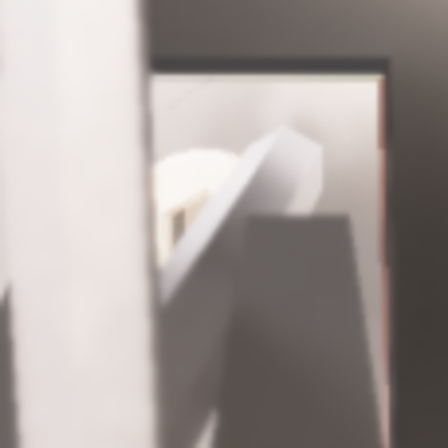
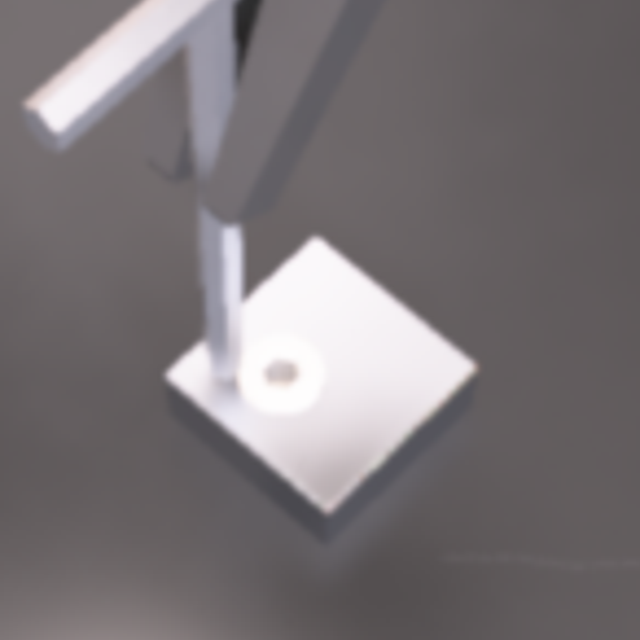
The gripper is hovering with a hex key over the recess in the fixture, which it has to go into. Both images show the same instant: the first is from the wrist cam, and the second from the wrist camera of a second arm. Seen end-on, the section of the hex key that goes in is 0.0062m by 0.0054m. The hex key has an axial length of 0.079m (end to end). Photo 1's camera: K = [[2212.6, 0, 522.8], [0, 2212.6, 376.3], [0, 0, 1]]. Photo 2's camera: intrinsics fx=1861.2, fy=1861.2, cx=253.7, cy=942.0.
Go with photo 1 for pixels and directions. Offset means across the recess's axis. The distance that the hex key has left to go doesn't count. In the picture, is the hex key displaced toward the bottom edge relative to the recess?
No
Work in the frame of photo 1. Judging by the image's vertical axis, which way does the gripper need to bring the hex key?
Down
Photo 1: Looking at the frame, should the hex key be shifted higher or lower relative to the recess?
Lower
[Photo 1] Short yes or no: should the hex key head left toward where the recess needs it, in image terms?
Yes
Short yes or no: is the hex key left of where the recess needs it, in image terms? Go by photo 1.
No
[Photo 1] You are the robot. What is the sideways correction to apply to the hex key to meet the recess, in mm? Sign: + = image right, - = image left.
-6 mm
